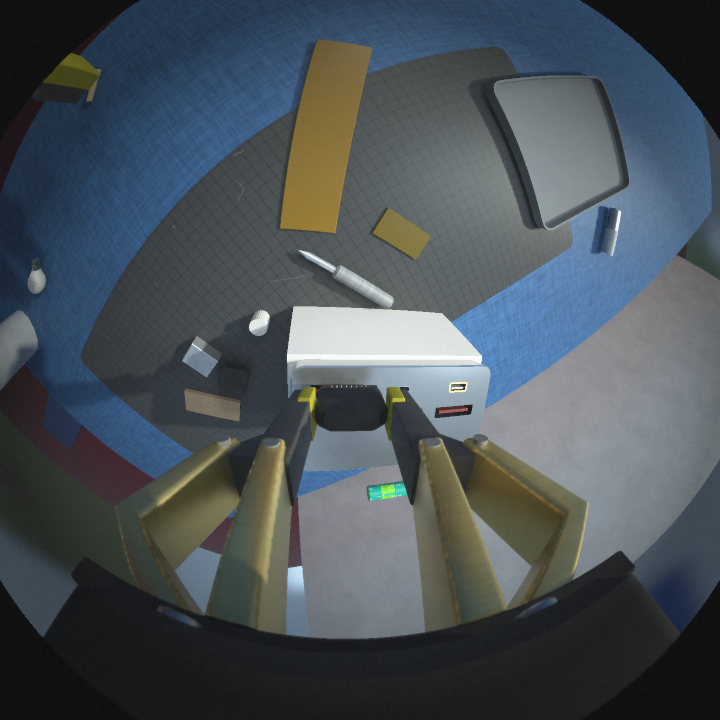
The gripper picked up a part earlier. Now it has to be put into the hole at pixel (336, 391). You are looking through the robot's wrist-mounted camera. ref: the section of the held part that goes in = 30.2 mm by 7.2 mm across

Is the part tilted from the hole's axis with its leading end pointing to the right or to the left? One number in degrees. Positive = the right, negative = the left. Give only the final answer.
7
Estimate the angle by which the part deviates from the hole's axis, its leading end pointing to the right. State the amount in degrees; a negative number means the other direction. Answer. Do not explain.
7
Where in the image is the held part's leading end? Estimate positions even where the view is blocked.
(348, 391)
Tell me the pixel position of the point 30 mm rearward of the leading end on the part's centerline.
(351, 416)
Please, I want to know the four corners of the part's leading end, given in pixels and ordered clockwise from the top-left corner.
(320, 385), (376, 384), (376, 397), (321, 397)
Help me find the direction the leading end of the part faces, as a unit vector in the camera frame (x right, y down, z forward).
[-0.08, -0.26, 0.96]
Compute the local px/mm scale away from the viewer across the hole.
1.6
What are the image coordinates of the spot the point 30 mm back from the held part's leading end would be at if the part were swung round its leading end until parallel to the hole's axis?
(359, 414)
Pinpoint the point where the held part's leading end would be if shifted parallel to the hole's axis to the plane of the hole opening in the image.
(345, 385)
